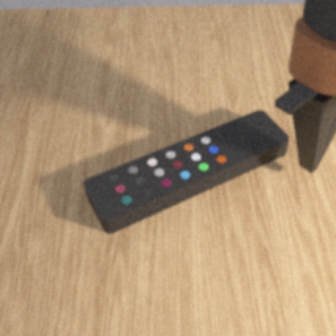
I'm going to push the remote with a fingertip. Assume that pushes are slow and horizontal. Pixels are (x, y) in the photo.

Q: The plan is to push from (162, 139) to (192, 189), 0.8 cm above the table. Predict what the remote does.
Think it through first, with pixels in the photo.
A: In the photo, it goes mostly down.
The center of mass is at (191, 166).
The push's line passes left of the center of mass.
Pushing down, left of the center of mass, turns it counterclockwise.
Answer: It slides, and turns counterclockwise by about 30° (seen from above).
